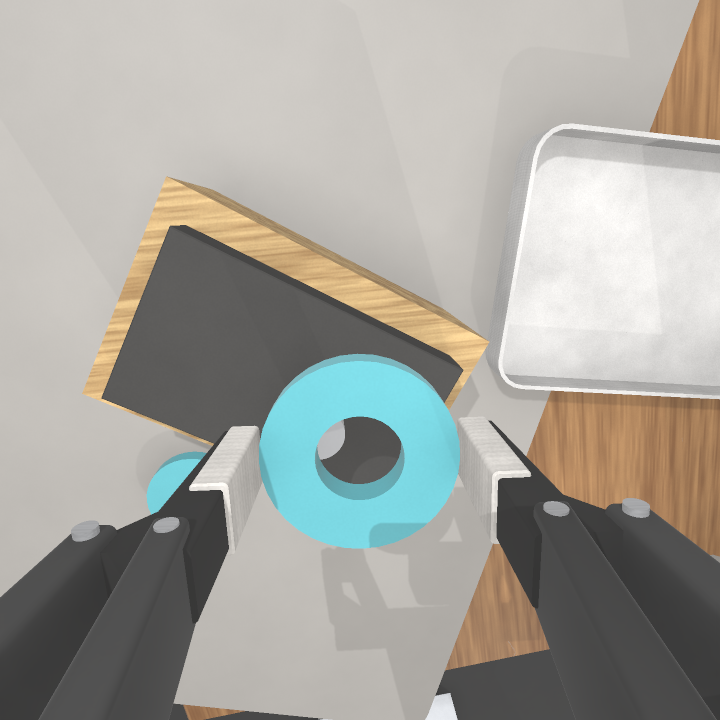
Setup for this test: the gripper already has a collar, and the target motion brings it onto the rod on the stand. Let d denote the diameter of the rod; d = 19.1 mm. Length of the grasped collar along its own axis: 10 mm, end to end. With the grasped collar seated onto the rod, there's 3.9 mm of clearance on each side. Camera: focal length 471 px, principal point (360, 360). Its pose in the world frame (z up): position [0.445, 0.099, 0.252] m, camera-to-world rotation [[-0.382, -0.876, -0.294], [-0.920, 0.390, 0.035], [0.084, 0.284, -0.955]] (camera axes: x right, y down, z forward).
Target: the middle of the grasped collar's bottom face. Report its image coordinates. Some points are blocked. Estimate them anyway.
(359, 445)
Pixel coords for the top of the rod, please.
(317, 435)
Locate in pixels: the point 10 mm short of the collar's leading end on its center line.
(359, 458)
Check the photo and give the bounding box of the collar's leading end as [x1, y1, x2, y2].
[265, 354, 452, 529]
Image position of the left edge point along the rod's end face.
(289, 437)
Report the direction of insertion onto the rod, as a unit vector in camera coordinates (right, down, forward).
[-0.08, -0.28, 0.96]
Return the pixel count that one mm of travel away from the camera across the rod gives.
2.7
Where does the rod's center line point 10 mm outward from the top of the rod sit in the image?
(317, 448)
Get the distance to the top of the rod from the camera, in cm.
16.5 cm
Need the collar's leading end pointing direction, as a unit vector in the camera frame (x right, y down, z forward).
[-0.02, -0.22, 0.98]
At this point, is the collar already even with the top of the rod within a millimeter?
no
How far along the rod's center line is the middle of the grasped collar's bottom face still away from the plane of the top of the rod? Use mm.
12.3 mm
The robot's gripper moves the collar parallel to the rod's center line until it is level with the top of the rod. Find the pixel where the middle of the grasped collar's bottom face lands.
(356, 429)
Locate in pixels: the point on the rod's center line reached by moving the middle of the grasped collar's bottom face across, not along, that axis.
(317, 451)
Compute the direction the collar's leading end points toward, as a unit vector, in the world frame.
[-0.09, -0.03, -1.00]
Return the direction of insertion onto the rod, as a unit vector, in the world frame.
[0.00, 0.00, -1.00]
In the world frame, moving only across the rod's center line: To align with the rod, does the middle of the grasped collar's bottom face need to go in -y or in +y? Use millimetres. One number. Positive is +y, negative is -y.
13.0
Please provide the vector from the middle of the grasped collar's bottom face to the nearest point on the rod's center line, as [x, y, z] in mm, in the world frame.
[3.6, 13.0, 0.0]
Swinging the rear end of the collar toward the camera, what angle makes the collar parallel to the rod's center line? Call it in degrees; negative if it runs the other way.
-4.2
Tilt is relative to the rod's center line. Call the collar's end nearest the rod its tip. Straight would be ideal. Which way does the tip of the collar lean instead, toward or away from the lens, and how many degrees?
Away from the lens, 4.2°
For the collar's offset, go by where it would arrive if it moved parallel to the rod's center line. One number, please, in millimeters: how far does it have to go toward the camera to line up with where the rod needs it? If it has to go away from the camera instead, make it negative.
-0.8 mm
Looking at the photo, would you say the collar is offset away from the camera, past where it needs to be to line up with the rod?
No
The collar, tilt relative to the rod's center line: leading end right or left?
right
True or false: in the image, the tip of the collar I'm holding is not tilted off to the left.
True
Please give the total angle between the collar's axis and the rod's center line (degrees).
5.5°
